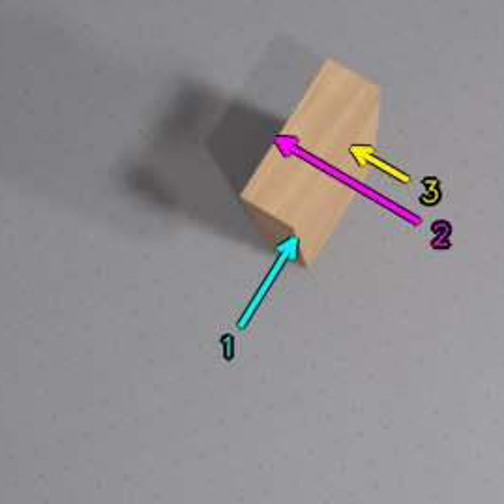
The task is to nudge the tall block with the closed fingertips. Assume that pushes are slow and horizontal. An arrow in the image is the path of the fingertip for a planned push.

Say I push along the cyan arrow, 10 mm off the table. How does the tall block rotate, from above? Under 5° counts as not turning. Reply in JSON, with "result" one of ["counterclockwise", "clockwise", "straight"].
{"result": "straight"}
